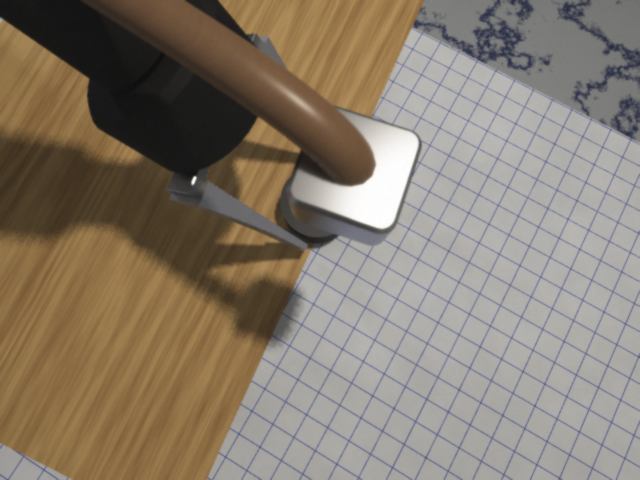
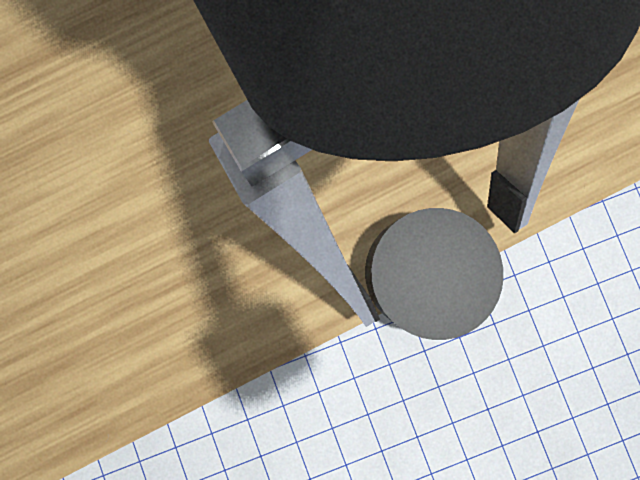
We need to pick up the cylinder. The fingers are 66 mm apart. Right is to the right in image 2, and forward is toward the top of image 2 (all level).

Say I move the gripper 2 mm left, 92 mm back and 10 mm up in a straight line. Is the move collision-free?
No.
